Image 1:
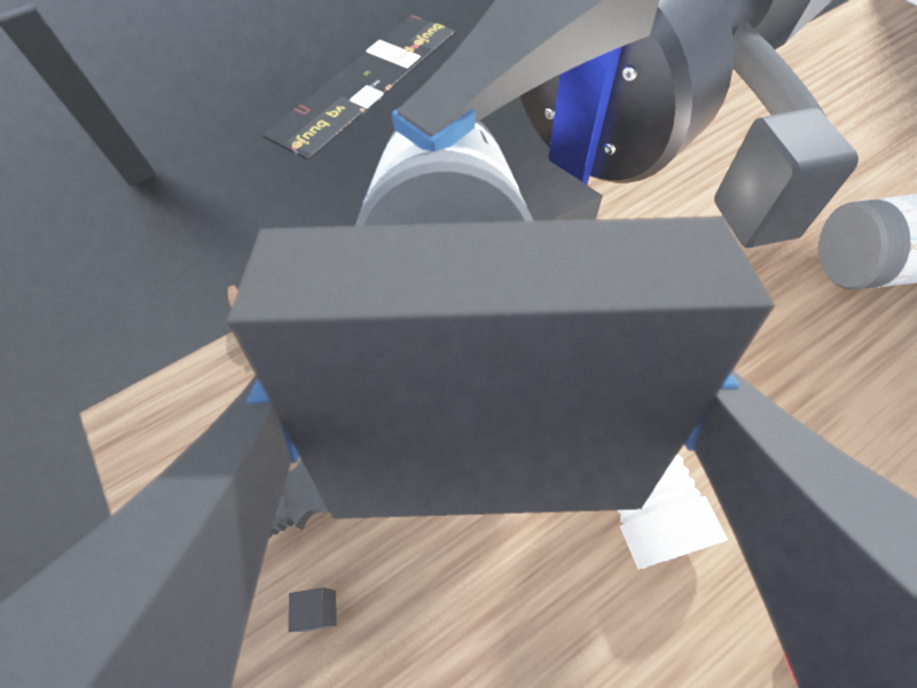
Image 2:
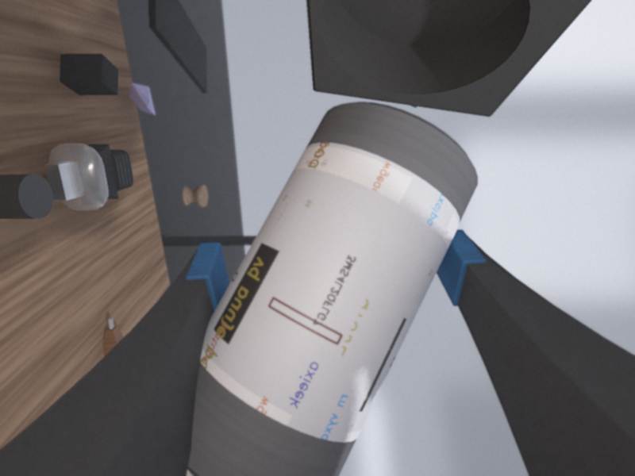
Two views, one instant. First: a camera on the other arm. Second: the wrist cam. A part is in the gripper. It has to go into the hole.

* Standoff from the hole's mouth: 35.2 mm
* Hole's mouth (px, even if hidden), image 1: (483, 360)
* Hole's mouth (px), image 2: (416, 36)
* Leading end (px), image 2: (397, 152)
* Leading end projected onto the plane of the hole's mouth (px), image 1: (446, 359)
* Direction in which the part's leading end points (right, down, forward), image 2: [0.47, -0.88, 0.13]

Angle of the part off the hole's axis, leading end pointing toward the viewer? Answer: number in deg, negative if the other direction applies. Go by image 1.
18

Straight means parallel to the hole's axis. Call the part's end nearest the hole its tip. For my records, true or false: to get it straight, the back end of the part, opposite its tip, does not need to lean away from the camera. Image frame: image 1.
True
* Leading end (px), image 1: (445, 259)
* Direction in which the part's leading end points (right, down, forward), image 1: [0.03, 0.54, -0.84]
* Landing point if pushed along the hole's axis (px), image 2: (412, 55)
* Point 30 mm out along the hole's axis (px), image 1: (477, 273)

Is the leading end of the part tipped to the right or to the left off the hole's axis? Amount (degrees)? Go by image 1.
1 deg right

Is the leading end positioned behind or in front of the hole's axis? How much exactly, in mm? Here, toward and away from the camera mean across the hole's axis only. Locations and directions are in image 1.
0.8 mm in front

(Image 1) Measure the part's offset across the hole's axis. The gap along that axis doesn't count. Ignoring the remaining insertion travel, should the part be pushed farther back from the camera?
Yes.
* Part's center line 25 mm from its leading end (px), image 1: (444, 228)

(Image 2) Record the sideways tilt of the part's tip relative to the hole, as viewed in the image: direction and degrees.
Right, 18°

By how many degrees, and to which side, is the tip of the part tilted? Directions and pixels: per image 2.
18° to the right
